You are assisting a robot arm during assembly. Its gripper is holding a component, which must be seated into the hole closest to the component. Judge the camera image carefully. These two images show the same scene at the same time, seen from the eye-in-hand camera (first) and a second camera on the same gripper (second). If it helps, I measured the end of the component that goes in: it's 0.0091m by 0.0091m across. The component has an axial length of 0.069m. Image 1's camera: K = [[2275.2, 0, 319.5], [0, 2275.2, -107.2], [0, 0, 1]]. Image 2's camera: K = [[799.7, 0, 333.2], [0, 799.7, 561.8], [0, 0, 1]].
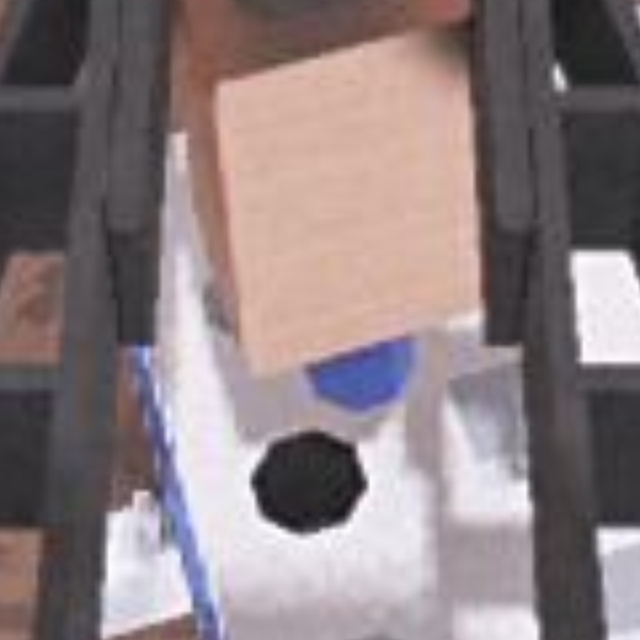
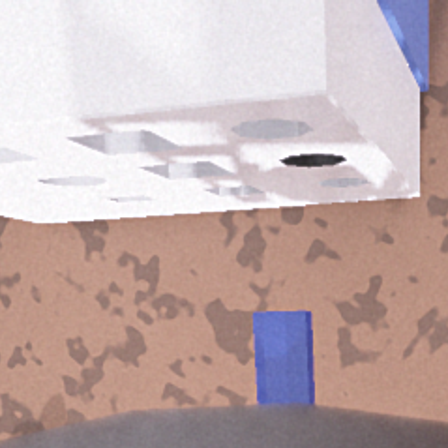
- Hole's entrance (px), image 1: (308,481)
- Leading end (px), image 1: (358,365)
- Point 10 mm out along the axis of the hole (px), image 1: (299,424)
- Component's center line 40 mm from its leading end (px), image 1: (322,60)
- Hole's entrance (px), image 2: (313,160)
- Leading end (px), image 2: (282,311)
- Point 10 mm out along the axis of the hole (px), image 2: (315,227)
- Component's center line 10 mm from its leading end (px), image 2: (285,374)
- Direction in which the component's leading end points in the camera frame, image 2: [-0.03, -0.96, -0.28]
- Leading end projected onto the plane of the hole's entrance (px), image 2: (275,158)
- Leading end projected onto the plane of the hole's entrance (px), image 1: (373,502)
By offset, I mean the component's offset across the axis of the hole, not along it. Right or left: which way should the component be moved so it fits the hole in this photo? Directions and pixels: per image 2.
right
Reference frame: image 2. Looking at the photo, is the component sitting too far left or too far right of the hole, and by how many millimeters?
Too far left, 6.0 mm
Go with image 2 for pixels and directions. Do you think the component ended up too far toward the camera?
Yes
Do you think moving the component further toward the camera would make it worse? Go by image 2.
Yes
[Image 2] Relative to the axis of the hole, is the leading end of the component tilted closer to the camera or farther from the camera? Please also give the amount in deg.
0.0 degrees
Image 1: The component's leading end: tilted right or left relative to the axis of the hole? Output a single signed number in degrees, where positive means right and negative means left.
0.0
